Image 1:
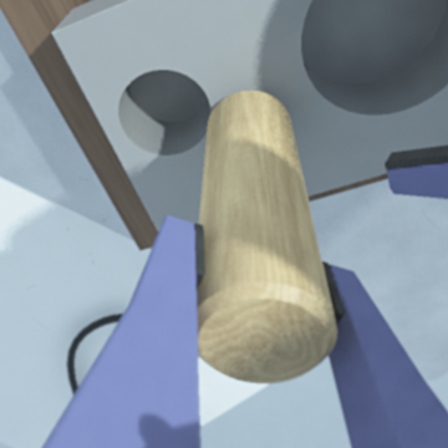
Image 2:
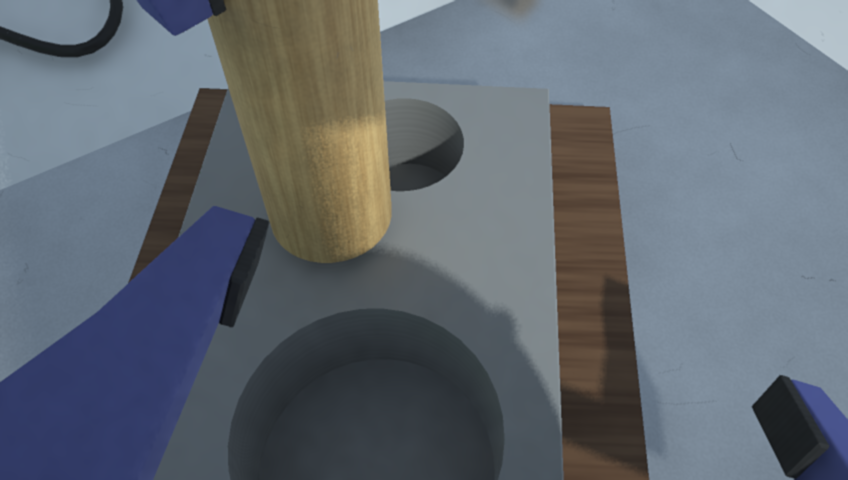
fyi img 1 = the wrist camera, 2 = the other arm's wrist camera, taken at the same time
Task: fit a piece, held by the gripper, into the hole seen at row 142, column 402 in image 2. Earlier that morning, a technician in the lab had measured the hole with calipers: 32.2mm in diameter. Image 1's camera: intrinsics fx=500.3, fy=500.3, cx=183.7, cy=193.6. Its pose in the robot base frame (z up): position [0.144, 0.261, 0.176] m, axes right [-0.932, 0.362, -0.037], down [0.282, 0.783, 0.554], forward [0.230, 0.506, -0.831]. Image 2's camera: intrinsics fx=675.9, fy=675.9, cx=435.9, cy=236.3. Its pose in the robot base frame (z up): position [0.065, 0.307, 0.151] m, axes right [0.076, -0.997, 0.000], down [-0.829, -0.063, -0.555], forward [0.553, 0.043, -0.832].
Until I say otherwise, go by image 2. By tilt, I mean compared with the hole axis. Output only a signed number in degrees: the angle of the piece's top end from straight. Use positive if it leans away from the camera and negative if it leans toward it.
2

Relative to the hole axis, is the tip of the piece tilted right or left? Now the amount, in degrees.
Left, 1 deg

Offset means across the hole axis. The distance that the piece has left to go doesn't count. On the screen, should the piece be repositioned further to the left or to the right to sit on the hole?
It should be repositioned further to the right.

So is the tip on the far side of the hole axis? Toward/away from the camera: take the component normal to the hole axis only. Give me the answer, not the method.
No

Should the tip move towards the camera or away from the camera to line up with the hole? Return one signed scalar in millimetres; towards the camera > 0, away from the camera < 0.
-21.8

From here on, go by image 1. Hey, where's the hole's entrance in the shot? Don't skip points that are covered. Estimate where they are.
(164, 114)

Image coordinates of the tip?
(248, 127)

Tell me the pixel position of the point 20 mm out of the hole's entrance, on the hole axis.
(160, 141)

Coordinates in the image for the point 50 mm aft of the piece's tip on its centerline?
(254, 212)

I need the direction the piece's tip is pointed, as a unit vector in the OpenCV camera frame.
[0.08, -0.56, 0.83]

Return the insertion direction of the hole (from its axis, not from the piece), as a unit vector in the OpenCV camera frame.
[0.04, -0.55, 0.83]

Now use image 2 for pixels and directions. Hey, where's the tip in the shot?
(332, 218)

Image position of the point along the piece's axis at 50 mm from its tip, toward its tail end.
(301, 48)

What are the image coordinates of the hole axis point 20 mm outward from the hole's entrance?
(399, 85)

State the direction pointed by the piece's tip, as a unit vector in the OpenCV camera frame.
[-0.01, 0.59, 0.81]

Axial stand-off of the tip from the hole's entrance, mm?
0.7 mm

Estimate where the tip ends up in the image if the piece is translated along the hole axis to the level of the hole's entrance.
(332, 219)

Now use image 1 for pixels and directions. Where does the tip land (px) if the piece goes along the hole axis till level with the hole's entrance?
(248, 126)
